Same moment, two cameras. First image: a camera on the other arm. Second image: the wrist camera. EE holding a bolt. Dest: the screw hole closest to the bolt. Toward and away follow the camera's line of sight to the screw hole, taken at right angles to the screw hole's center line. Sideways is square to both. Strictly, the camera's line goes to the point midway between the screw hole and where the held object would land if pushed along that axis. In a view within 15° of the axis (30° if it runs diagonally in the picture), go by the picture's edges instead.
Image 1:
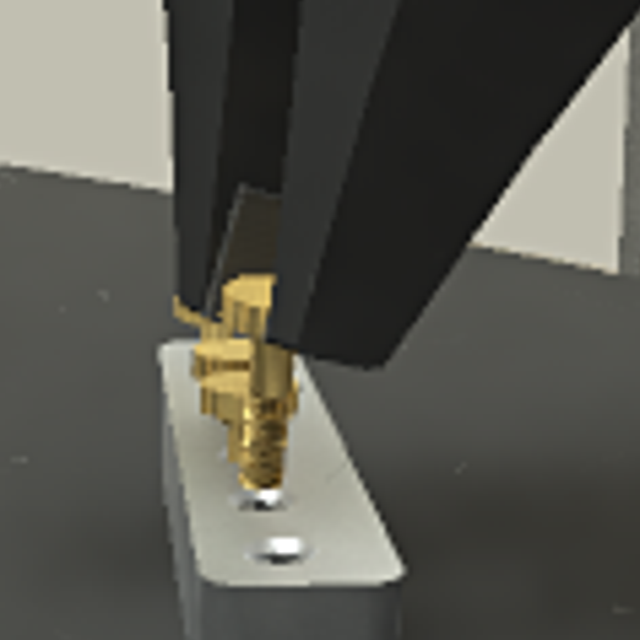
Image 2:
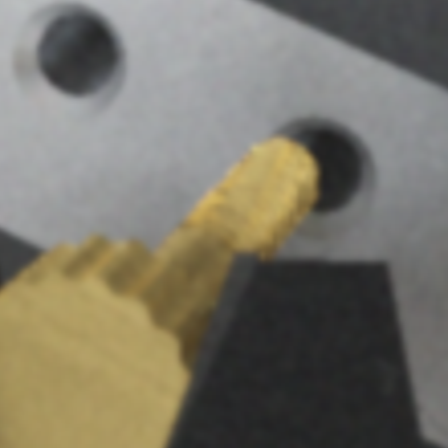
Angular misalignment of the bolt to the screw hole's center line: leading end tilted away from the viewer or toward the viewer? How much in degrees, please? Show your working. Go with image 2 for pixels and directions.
If it were straight, the bolt would be seen about 28° from end-on
It's seen about 33° from end-on
Its rear end leans 33 - 28 = 5° away from the viewer, so its leading end points toward the viewer
Final answer: toward, 5°

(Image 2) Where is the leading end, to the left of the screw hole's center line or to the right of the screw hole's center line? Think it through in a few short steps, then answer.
Leading end at [282, 177], screw hole at [316, 178]
Gap along the axis ≈ 2.9 mm
Pushed straight in, it lands at [292, 160]
Its miss has a component of 30.0 px to the left
Scale that way ≈ 13.35 px/mm
Offset = 30.0 / 13.35 = 2.2 mm
Final answer: left
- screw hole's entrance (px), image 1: [262, 499]
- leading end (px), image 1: [260, 483]
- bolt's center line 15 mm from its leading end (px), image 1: [271, 378]
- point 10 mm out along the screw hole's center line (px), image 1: [263, 428]
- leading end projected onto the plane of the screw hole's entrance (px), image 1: [260, 504]

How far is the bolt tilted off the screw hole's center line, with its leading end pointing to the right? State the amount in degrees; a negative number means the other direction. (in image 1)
-4

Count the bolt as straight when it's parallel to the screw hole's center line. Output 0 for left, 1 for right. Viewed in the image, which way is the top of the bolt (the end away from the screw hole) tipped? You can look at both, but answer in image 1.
1
